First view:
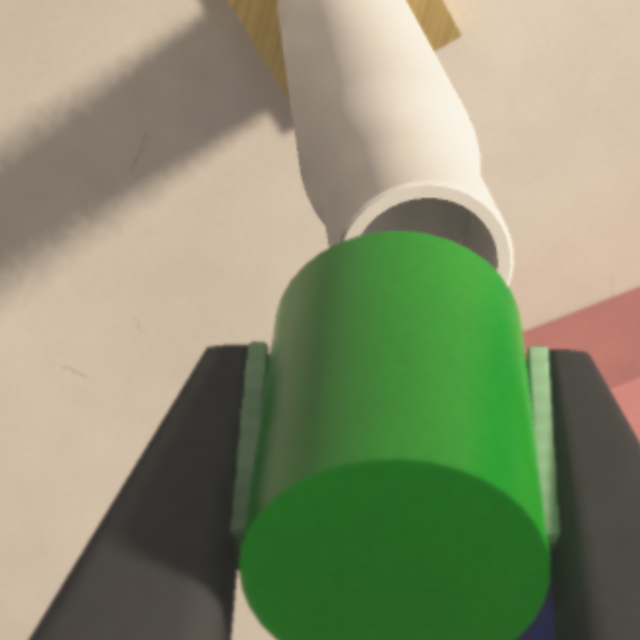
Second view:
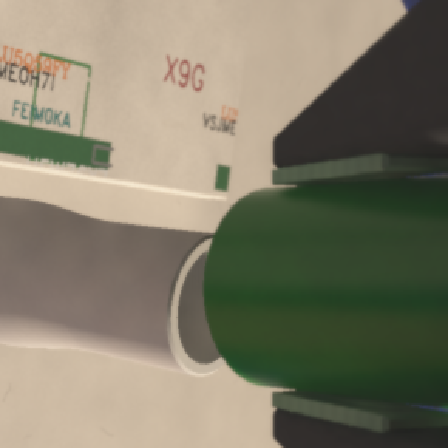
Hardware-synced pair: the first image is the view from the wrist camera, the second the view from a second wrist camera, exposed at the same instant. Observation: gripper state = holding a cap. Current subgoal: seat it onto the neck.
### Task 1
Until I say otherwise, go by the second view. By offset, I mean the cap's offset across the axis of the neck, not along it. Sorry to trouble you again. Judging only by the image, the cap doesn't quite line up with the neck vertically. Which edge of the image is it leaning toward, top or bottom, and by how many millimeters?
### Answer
Top, 3.4 mm
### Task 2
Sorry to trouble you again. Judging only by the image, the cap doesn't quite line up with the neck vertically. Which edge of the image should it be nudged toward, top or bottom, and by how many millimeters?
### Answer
Bottom, 3.4 mm
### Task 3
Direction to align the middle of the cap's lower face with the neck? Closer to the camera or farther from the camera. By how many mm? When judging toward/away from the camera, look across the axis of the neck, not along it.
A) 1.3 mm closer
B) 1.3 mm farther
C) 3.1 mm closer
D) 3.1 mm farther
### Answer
D
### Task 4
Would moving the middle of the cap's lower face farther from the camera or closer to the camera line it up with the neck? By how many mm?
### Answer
Farther, 3.1 mm
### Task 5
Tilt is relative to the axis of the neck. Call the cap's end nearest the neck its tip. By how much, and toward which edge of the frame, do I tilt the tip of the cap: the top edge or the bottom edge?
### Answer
6° toward the top edge
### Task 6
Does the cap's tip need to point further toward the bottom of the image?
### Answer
No
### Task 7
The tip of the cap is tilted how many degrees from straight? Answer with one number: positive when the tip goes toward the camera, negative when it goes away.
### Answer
-10°
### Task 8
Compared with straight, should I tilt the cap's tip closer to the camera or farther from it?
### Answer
Closer to the camera.
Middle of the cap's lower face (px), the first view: [397, 335]
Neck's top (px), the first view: [424, 268]
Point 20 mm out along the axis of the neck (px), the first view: [455, 360]
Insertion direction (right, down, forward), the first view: [-0.11, -0.45, 0.89]
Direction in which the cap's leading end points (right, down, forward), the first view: [0.01, -0.59, 0.81]
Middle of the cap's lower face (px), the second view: [270, 287]
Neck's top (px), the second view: [212, 305]
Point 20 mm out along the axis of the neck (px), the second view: [366, 332]
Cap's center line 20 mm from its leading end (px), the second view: [431, 291]
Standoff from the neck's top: 9.3 mm
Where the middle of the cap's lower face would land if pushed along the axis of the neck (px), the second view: [202, 276]
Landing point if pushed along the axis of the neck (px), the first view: [387, 294]
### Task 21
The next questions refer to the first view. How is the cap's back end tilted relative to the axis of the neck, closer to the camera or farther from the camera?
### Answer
Farther
